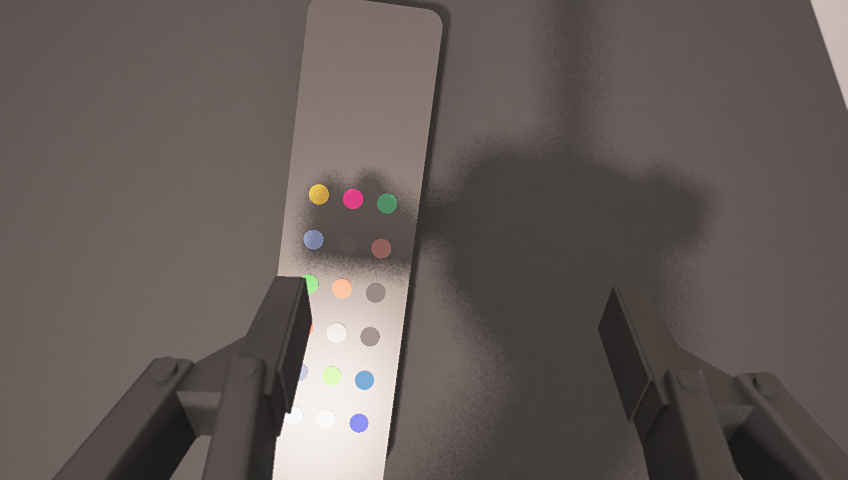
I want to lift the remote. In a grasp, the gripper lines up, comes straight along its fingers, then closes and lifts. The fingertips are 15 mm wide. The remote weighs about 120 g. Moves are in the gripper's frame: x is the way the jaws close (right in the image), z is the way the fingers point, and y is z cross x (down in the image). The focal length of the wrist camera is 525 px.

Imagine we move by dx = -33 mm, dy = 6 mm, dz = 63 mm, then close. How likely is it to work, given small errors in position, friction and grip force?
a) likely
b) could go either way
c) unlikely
b
